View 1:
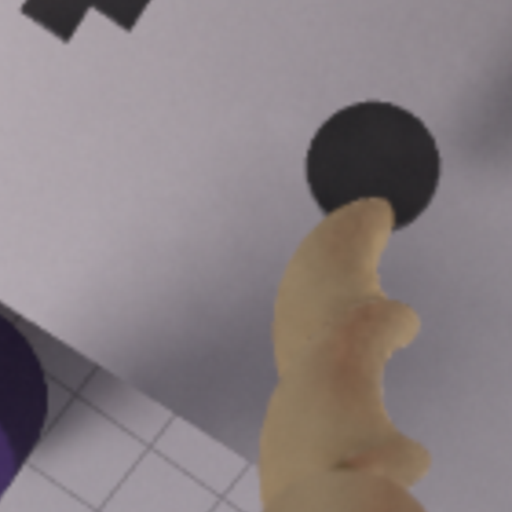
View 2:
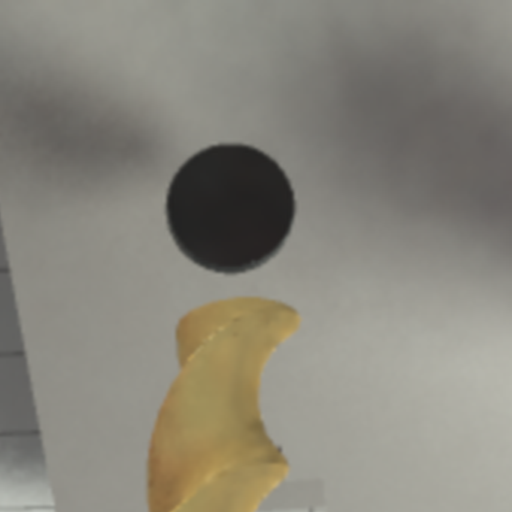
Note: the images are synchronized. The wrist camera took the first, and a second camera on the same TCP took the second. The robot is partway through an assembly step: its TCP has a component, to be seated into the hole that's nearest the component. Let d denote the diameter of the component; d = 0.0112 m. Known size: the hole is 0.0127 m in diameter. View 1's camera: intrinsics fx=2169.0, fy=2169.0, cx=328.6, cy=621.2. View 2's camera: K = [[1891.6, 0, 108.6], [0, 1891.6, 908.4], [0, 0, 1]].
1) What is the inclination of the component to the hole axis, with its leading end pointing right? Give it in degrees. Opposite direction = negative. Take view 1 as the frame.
0

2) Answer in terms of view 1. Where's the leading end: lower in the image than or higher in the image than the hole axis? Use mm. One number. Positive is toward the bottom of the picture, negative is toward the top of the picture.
0.7

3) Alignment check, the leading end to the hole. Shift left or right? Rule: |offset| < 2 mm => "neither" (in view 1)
Right

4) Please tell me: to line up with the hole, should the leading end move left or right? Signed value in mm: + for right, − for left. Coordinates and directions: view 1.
2.5
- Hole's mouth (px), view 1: (372, 169)
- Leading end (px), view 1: (347, 253)
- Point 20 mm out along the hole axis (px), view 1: (375, 229)
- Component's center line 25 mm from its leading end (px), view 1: (346, 349)
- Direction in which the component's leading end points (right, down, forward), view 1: [0.01, -0.44, 0.90]
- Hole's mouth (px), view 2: (230, 209)
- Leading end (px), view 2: (238, 325)
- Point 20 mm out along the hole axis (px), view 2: (217, 288)
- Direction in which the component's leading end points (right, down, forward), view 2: [0.11, -0.64, 0.76]
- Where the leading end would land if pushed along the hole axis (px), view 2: (251, 224)
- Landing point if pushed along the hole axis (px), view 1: (346, 176)

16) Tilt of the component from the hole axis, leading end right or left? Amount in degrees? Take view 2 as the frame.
0°
